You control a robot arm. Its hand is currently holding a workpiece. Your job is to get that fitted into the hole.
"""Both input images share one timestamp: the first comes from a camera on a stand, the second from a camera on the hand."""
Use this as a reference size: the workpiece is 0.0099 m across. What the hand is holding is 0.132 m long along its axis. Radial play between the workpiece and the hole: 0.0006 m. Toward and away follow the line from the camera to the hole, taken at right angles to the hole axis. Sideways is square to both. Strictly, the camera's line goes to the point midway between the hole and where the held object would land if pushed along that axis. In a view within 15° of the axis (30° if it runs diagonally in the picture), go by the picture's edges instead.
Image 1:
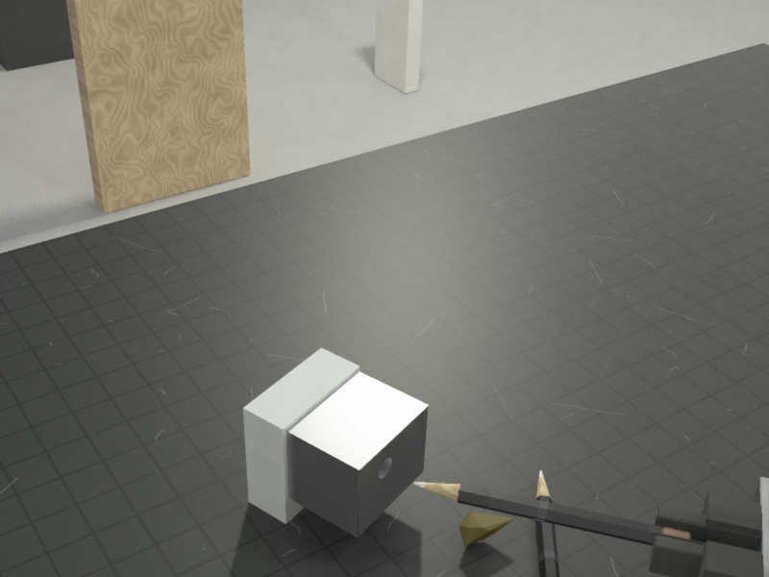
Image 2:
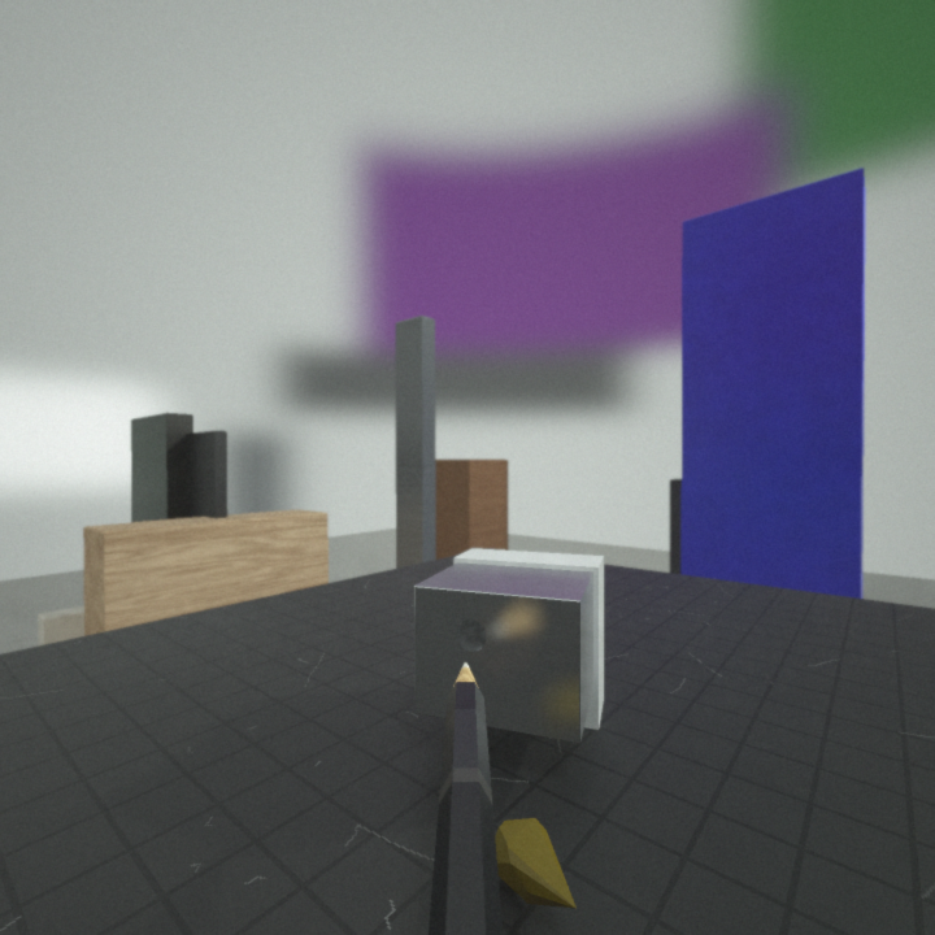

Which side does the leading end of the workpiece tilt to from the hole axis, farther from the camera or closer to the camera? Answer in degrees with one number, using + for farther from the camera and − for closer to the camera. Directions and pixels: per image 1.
-13
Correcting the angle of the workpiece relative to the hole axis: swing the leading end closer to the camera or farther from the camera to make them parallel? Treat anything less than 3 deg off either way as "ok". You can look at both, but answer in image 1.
Farther
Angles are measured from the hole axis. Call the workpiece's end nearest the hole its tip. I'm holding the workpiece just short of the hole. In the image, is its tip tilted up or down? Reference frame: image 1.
Down
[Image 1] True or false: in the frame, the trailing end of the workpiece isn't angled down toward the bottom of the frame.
True
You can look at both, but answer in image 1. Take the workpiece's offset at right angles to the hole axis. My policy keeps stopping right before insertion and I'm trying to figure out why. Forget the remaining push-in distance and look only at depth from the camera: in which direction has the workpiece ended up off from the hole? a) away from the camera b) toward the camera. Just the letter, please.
a
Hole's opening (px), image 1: (385, 468)
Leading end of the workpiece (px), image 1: (413, 483)
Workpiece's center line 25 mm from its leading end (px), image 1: (463, 493)
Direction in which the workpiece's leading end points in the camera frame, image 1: [-0.96, -0.17, 0.22]
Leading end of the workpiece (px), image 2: (465, 664)
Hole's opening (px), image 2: (471, 635)
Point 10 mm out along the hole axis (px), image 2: (461, 645)
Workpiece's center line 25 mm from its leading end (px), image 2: (465, 701)
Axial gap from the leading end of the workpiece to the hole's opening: 15.1 mm
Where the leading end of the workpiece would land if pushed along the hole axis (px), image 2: (480, 647)
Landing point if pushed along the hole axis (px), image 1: (389, 469)
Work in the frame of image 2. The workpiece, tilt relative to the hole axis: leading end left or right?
Left
